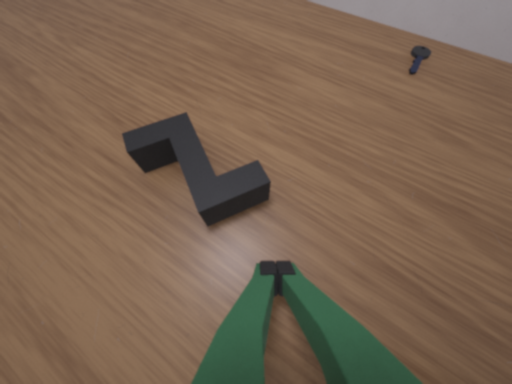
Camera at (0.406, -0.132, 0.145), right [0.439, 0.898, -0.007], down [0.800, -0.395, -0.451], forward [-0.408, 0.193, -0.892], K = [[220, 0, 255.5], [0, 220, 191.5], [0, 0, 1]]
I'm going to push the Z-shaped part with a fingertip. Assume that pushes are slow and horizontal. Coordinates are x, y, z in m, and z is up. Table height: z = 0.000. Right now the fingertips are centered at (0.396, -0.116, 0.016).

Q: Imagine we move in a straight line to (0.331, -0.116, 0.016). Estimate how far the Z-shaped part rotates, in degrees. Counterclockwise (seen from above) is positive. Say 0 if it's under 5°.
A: 6

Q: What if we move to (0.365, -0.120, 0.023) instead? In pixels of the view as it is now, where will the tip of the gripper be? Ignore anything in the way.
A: (245, 221)

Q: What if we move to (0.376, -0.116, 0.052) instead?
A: (259, 218)

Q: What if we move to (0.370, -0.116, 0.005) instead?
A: (254, 234)

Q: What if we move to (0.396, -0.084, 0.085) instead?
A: (384, 192)
